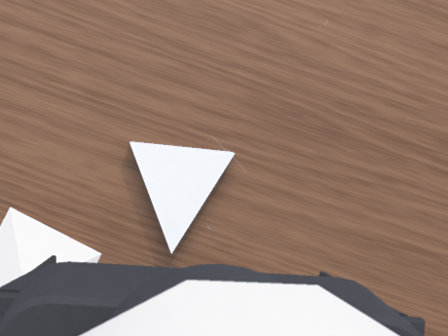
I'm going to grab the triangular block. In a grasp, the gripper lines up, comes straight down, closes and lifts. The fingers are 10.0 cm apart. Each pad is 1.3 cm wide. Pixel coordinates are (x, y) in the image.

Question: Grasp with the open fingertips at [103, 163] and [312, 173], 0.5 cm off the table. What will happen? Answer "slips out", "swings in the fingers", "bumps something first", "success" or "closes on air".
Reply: success
